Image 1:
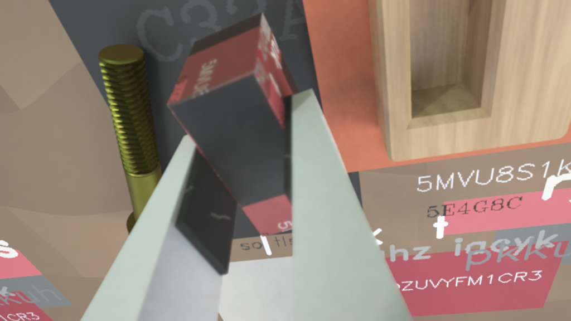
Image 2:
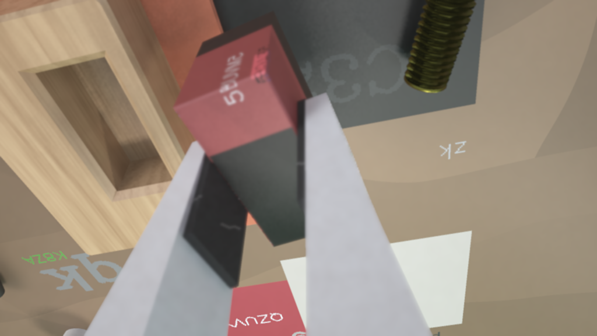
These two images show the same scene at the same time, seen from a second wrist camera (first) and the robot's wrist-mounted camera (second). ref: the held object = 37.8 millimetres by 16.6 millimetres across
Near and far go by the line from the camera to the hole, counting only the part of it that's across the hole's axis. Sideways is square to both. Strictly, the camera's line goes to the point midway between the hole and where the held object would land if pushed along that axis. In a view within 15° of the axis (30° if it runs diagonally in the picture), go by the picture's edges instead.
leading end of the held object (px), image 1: [264, 96]
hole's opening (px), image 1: [451, 47]
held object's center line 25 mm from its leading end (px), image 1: [259, 161]
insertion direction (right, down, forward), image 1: [0.04, -0.63, 0.78]
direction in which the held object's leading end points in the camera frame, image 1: [0.00, -0.63, 0.77]
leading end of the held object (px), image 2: [276, 99]
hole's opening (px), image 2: [109, 136]
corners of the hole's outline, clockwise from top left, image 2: [31, 77], [101, 60], [172, 185], [115, 196]
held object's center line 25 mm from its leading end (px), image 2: [270, 167]
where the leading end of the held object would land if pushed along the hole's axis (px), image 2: [276, 92]
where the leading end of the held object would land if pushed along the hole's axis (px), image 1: [265, 90]
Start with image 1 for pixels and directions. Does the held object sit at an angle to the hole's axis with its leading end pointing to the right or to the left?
left
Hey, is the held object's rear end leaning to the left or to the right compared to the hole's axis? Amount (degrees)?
right, 2°
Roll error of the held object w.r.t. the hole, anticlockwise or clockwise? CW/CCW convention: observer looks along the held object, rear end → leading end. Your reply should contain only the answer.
anticlockwise
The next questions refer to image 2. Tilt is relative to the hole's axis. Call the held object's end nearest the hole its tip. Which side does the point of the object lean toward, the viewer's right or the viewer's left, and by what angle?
The viewer's right, 2°
